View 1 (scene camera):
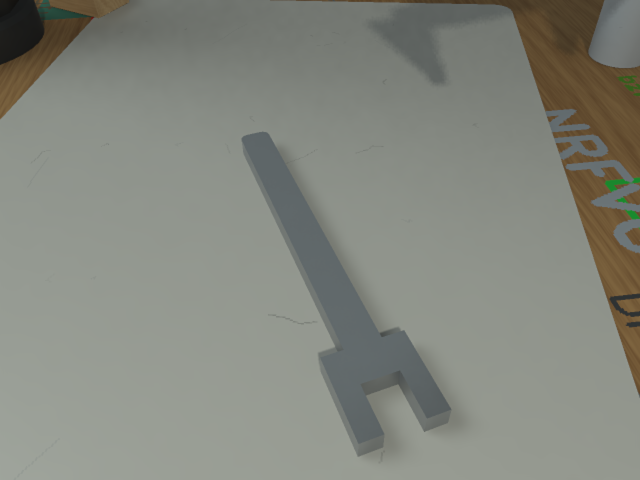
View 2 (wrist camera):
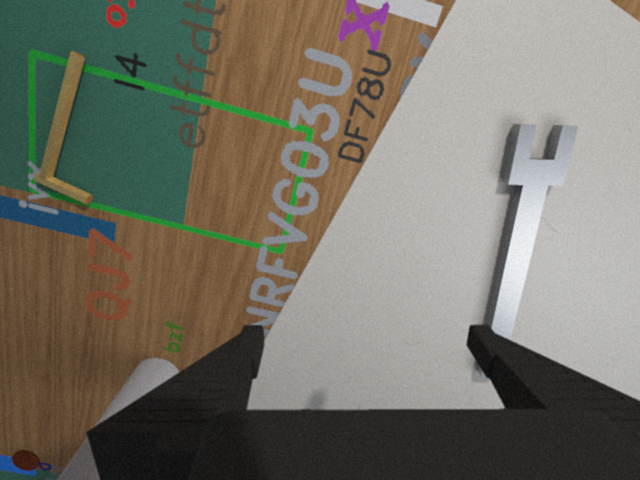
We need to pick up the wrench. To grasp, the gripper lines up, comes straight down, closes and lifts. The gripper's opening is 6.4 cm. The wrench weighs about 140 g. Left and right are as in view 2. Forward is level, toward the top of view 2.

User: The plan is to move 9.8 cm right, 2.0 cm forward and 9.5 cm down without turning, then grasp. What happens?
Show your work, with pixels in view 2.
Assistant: Open fingertips: [466, 200] and [583, 200]
Their height above the table: 0.5 cm
Way in: clear.
The fingers overlap it by 0.3 cm from their tips.
Width at the pads: 1.2 cm
Once gripped, the pads press on it head-on.
Weight: about 140 g
Center of mass: [515, 254], 3.3 cm horizontally from the middle of where it's gripped
The pads can hold that.
Answer: It's held firmly, and lifts cleanly.

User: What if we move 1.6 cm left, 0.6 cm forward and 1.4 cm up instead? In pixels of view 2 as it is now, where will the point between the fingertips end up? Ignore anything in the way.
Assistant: [315, 345]

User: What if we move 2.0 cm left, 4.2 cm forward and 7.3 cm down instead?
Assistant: [308, 166]
